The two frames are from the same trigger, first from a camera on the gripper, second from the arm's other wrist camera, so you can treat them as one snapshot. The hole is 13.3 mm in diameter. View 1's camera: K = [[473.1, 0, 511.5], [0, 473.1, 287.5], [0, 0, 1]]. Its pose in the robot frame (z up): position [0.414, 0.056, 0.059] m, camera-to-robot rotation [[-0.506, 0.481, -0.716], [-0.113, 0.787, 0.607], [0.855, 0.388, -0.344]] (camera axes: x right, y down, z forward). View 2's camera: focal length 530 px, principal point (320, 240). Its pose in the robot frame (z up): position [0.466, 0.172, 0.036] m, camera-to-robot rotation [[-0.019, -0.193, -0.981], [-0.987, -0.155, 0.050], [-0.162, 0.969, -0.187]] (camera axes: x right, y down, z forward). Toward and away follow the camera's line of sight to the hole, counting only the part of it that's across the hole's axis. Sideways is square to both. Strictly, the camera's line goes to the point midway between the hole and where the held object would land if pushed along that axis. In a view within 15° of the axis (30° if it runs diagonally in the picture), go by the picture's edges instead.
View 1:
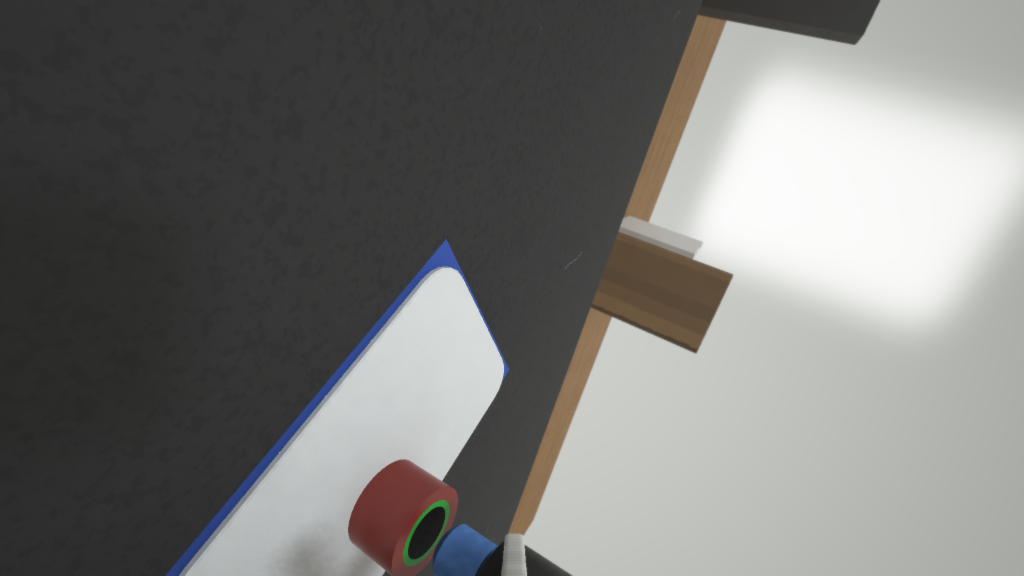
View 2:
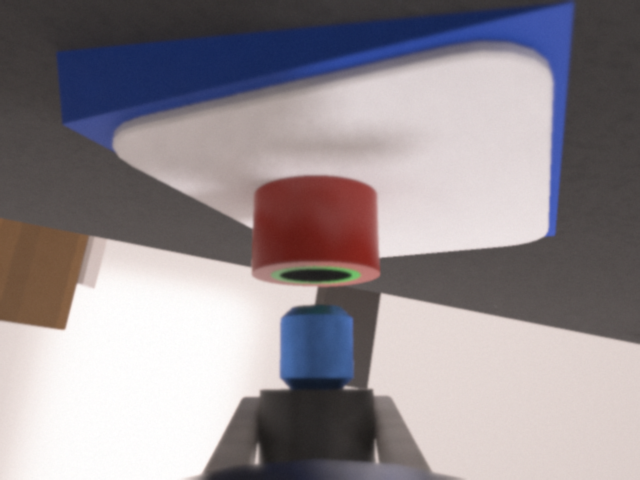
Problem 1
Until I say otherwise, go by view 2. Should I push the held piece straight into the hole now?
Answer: Yes. It's lined up and straight, so push it straight in.
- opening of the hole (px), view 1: (427, 532)
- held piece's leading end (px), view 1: (445, 546)
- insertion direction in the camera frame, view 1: [-0.83, -0.28, 0.49]
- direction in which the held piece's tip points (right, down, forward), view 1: [-0.83, -0.28, 0.49]
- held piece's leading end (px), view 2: (316, 308)
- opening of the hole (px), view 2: (315, 275)
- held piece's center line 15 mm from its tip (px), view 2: (316, 395)
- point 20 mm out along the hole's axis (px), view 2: (315, 389)
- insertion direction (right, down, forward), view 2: [0.00, -0.97, 0.26]
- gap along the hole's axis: 6 mm
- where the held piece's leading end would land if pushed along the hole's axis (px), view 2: (316, 275)
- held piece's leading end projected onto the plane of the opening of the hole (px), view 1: (426, 532)
